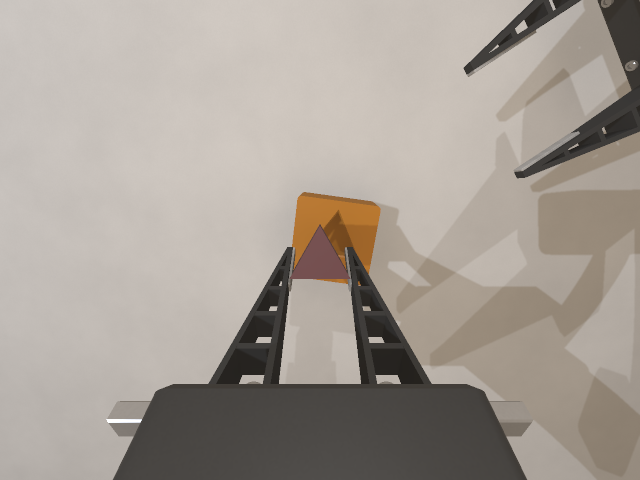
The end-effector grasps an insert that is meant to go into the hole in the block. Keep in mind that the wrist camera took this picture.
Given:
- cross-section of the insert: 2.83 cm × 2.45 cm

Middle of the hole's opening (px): [334, 240]
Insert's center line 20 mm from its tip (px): [319, 253]
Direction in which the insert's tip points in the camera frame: [0.00, -0.08, 1.00]

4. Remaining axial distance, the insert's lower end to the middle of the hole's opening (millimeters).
Unclear when looking along the axis: probably 6 to 26 mm. A side view would help.
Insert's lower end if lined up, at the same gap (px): [334, 244]
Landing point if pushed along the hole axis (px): [320, 246]

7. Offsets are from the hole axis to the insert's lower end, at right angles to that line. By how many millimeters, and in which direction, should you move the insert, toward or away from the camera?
3.6 mm toward the camera

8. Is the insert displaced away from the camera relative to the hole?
Yes

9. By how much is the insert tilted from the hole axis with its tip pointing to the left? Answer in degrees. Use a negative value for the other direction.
1

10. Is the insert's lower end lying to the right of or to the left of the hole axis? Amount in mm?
8.9 mm left

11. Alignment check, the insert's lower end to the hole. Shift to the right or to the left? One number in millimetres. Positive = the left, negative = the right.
-8.9

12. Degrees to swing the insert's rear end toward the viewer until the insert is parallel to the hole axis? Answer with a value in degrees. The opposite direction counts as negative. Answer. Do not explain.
-10

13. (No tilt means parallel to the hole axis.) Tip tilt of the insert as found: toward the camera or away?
As found, the tip is tilted 10° away from the camera.

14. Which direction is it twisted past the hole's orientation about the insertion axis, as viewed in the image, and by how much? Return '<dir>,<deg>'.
counterclockwise,8

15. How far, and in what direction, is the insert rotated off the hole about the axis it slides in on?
8 degrees counterclockwise
